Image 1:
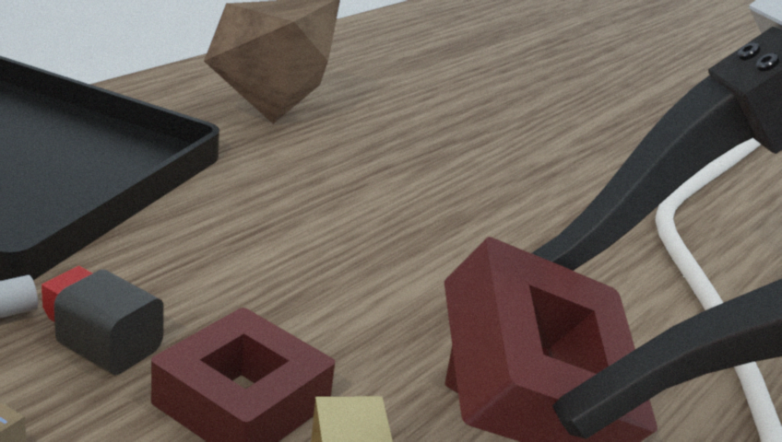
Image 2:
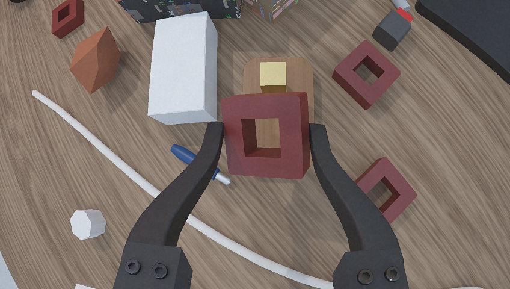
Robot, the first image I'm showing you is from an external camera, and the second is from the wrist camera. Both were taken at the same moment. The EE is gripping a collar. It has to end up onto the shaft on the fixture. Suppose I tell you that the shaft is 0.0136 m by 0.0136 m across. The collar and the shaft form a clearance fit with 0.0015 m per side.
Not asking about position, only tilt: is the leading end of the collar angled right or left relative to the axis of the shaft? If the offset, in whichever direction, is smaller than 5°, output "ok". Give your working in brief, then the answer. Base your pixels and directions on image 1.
Leading end at (522, 371)
10 mm back along its center line: (554, 344)
If it were straight, that would be at (532, 330)
The difference has a component of 24.1 px right
At about 5.23 px/mm, that's 24.1 / 5.23 = 4.6 mm
Its back end leans asin(4.6 / 10) = 27° that way, so its leading end points left
Answer: Left
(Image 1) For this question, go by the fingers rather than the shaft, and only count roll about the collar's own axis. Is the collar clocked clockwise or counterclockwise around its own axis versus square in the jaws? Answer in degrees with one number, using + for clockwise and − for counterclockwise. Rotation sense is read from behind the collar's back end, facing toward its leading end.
-6
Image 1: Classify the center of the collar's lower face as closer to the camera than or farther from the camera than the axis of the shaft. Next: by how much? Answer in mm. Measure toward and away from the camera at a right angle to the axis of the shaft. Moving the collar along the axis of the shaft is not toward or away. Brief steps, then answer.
Image 1: leading end at (522, 371), shaft at (353, 419)
Image 2: leading end at (272, 130), shaft at (273, 73)
Let g be the gap along the axis, d the offset away from image 1's camera, and s the offset to the right in image 1
s ≈ 31.1 mm
In image 1 it looks 13.6 mm out along the axis: 0.76 g + 0.65 d - 0.07 s = 13.6
In image 2 it looks -4.4 mm across the axis (right is positive): 0.89 d - 0.45 s = -4.4
Solving: g = 11.5 mm, d = 10.8 mm
Answer: 10.8 mm farther
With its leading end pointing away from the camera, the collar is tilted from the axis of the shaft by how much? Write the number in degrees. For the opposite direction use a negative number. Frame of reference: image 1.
9
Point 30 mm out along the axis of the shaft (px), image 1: (370, 293)
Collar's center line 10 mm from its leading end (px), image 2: (264, 135)
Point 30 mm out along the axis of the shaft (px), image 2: (268, 47)
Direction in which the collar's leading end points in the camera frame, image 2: [0.38, -0.26, 0.89]
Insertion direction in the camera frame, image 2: [0.12, 0.15, 0.98]
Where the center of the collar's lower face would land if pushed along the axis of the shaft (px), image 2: (273, 134)
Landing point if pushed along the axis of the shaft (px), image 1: (512, 415)
